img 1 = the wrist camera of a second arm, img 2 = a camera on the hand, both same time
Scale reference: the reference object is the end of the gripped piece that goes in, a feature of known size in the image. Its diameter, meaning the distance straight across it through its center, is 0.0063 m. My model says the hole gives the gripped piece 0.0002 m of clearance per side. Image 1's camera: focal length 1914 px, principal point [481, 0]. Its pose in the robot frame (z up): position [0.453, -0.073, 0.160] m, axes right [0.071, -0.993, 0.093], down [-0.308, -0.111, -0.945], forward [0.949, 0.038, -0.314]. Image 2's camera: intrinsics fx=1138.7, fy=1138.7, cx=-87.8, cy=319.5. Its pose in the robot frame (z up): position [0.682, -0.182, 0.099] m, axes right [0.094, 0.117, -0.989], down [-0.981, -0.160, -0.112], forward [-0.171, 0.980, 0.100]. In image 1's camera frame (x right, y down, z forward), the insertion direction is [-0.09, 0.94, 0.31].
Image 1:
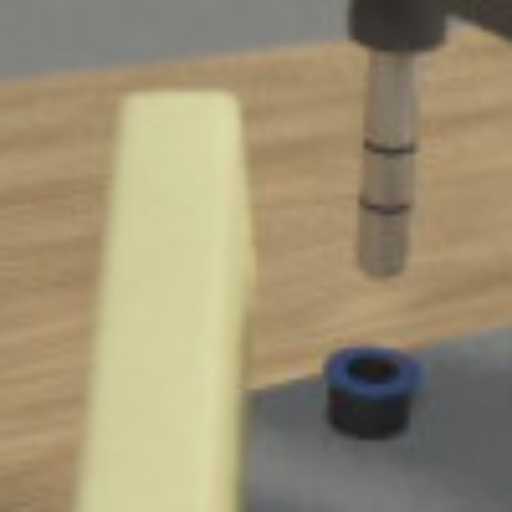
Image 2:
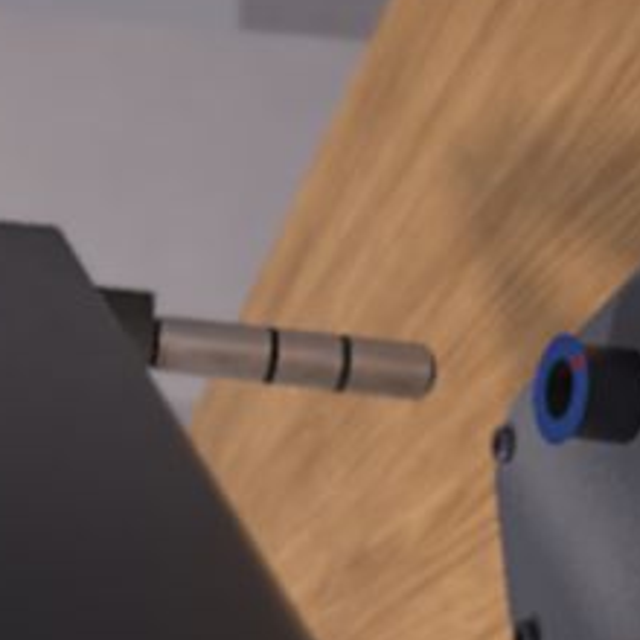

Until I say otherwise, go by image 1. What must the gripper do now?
It's lined up and straight, so guide it straight in.
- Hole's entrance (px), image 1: [372, 370]
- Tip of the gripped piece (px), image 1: [380, 271]
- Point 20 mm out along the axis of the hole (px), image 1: [384, 221]
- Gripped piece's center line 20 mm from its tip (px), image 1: [391, 116]
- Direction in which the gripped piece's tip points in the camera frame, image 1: [-0.08, 0.94, 0.32]
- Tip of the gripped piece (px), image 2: [429, 373]
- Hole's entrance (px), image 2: [559, 388]
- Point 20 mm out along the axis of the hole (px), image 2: [366, 367]
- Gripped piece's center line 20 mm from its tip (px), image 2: [240, 352]
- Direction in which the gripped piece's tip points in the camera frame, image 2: [0.99, 0.11, -0.11]
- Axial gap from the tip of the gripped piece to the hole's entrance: 13 mm
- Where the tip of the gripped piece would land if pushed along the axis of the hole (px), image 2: [559, 388]
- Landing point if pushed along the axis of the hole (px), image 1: [372, 370]
